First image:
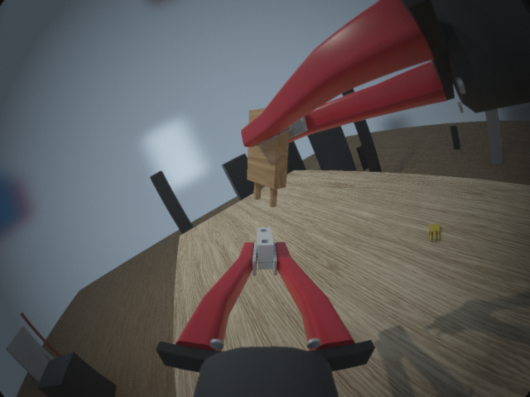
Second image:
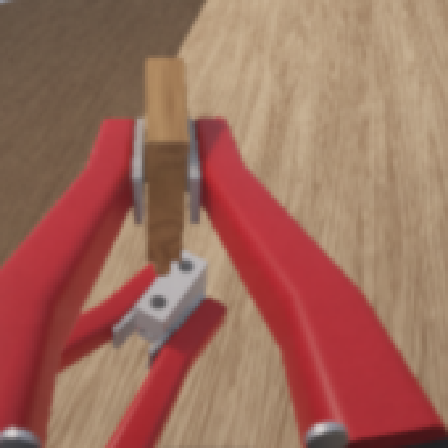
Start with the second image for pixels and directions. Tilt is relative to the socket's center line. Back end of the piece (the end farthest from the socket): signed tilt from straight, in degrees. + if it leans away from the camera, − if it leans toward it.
-1.7°
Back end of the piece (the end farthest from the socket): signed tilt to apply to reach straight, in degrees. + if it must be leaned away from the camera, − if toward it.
1.7°
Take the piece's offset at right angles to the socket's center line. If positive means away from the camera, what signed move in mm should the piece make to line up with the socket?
+4.8 mm
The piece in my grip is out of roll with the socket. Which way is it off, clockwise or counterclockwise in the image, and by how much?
Counterclockwise, by 33.3°.
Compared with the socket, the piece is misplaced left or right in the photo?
Left
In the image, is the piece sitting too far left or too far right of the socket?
Left
